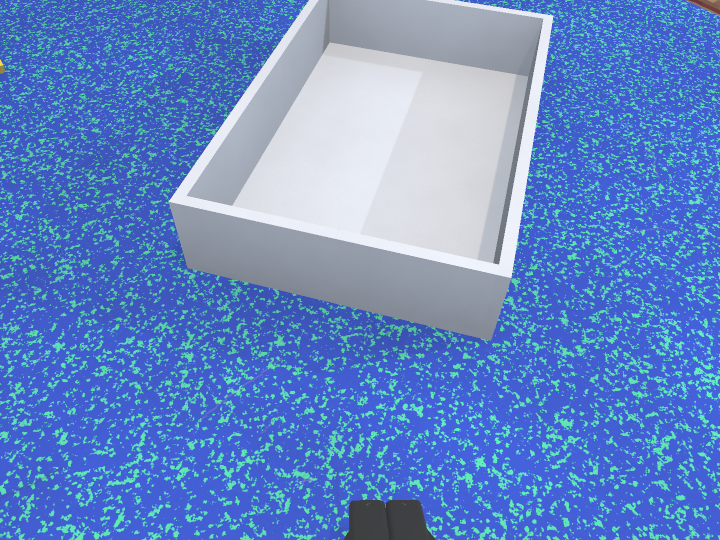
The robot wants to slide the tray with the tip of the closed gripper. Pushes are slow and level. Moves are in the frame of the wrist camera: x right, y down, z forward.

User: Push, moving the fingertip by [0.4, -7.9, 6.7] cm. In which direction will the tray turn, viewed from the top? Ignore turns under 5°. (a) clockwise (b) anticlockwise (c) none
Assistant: c

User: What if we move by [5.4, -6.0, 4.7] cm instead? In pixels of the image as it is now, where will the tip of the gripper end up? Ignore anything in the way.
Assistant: [556, 259]
